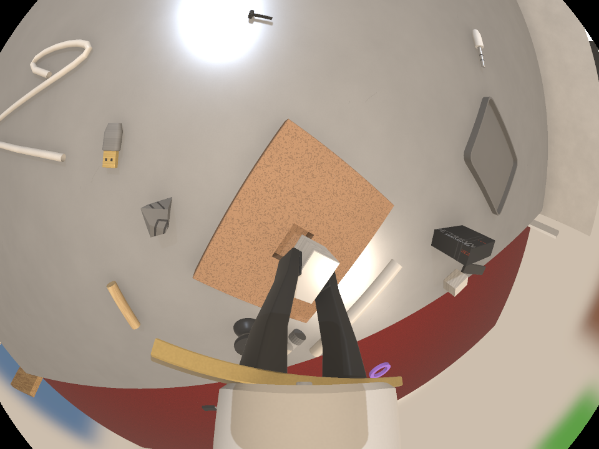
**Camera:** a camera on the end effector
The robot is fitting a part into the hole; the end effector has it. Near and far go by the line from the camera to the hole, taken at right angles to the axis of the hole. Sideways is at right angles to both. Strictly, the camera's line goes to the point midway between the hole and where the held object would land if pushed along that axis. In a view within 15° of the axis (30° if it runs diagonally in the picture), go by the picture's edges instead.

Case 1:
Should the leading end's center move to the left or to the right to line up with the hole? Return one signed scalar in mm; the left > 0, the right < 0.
+0.5

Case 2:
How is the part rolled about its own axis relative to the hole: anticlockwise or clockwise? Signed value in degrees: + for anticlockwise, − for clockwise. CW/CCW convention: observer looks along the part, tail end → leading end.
+2

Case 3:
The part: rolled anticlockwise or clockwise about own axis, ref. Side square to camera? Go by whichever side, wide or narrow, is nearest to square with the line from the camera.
Anticlockwise

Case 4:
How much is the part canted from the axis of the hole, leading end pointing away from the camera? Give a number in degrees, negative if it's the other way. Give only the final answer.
+2
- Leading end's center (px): [301, 259]
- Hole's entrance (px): [293, 245]
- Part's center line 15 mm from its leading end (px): [308, 271]
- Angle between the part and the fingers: 29 degrees
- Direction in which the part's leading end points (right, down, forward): [-0.24, -0.29, 0.92]
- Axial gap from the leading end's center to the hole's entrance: 22.9 mm
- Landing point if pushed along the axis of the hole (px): [293, 244]
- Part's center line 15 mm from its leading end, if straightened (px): [308, 272]
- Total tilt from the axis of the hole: 2 degrees
